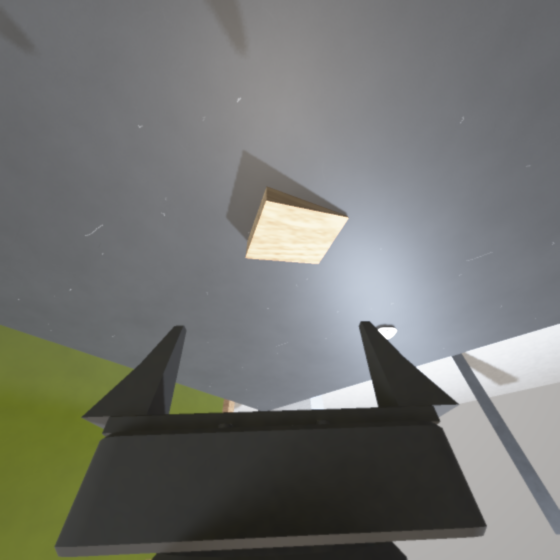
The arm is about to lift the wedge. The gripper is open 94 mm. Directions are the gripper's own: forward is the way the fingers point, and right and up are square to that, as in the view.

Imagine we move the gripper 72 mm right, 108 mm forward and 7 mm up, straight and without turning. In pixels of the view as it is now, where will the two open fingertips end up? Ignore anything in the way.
(300, 212) and (410, 210)

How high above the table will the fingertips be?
-12 mm

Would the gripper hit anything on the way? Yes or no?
Yes

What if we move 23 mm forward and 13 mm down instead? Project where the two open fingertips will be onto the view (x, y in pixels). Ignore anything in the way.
(200, 308) and (345, 305)

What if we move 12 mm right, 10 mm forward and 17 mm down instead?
(217, 328) and (367, 324)

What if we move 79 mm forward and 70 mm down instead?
(225, 300) and (320, 298)

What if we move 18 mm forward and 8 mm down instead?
(196, 309) and (348, 306)
